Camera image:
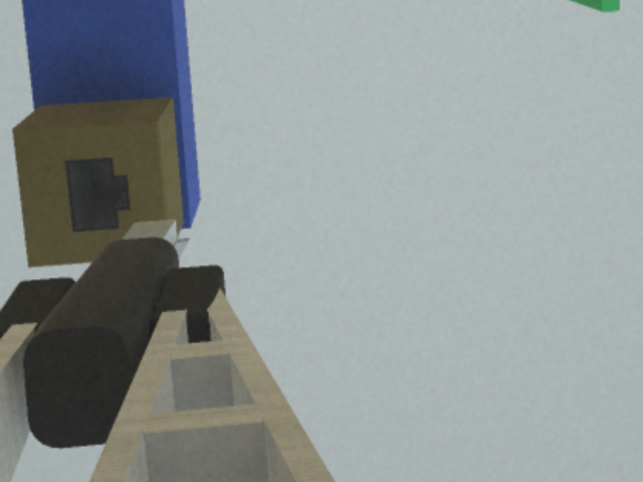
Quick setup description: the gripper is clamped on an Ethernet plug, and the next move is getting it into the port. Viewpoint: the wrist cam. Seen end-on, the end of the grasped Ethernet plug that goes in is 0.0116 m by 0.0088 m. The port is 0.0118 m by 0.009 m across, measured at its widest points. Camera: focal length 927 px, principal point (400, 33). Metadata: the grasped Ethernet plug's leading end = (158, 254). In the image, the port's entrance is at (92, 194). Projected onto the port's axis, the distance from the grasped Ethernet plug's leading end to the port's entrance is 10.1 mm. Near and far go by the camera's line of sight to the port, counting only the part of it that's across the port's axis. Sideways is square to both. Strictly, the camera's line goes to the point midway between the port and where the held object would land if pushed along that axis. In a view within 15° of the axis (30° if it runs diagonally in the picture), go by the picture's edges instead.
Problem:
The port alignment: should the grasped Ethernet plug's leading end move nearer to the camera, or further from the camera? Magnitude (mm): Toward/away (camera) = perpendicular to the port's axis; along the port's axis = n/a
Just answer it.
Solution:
0 mm
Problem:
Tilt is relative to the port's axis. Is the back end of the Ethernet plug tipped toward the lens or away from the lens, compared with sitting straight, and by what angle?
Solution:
Toward the lens, 6°
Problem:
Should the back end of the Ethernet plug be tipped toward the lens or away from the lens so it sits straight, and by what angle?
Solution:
Away from the lens, 6°
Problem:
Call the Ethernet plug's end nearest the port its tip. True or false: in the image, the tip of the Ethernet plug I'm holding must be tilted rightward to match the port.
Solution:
False
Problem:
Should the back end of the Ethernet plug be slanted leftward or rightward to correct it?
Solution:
It should be slanted rightward.
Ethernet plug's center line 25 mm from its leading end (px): (127, 306)
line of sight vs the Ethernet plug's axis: 18°
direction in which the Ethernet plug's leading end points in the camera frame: [-0.09, -0.05, 0.99]
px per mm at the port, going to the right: 5.9
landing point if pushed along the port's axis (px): (167, 232)
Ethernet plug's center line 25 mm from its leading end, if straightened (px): (129, 325)
